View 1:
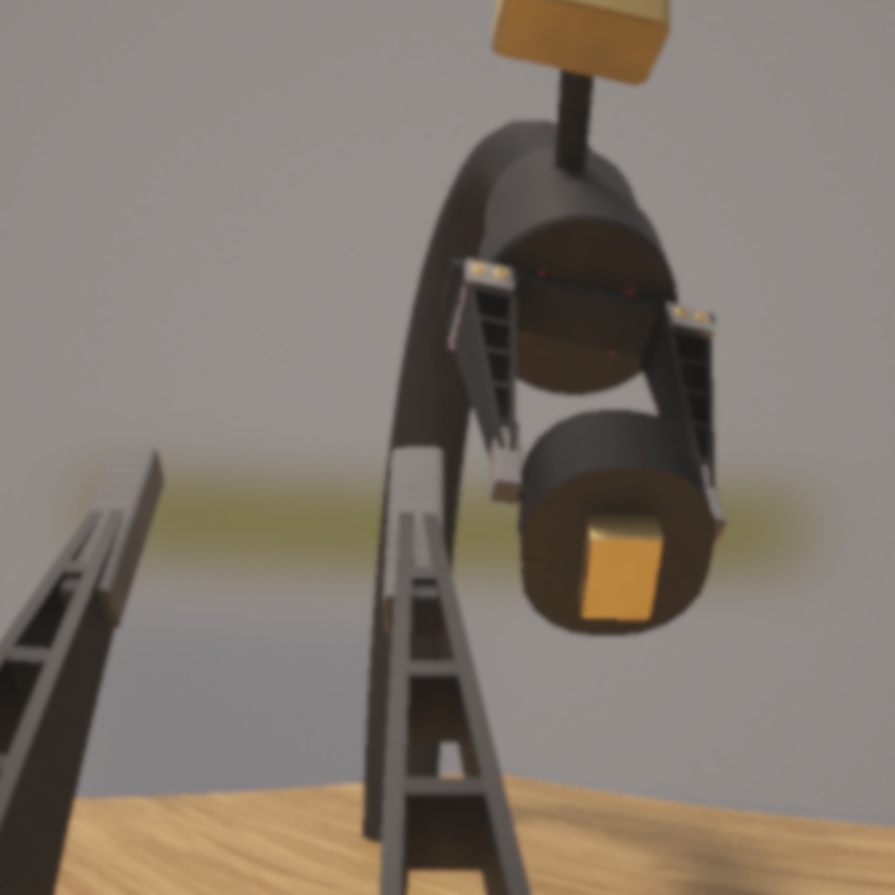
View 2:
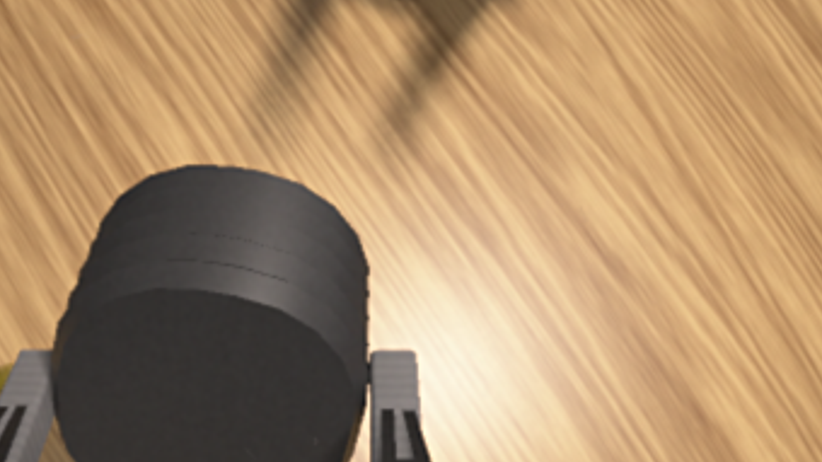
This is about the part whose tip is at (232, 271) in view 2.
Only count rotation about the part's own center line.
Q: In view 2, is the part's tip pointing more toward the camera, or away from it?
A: away
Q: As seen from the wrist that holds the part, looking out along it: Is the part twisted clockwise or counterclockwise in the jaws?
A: clockwise
